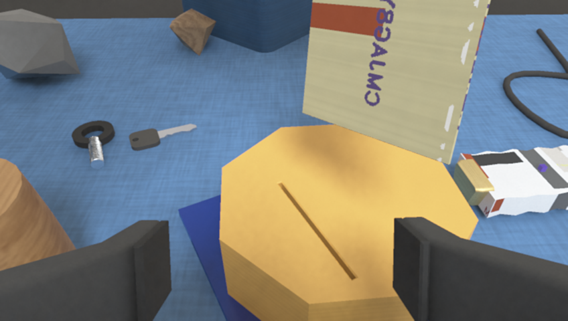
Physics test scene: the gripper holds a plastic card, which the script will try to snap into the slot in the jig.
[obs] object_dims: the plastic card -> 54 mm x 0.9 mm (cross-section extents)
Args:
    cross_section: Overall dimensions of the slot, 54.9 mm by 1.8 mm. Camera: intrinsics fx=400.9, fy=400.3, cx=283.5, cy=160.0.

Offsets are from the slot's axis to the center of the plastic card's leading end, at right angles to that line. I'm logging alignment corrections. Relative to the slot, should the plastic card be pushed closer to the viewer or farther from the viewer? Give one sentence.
It should be pushed farther from the viewer.

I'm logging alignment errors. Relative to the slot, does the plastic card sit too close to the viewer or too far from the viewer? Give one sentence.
It sits too close to the viewer.

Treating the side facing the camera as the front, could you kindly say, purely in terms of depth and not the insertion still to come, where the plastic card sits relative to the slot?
In front of it

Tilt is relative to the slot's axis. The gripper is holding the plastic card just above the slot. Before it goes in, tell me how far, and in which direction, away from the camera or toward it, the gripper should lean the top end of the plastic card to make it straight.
18 degrees, toward the camera

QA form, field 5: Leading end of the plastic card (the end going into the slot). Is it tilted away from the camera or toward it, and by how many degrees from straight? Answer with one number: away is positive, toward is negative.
-18°

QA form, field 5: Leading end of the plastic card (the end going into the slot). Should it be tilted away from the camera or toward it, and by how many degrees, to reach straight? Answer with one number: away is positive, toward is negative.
18°

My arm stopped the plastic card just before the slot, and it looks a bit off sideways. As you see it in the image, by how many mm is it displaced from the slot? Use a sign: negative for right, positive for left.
-14.4 mm
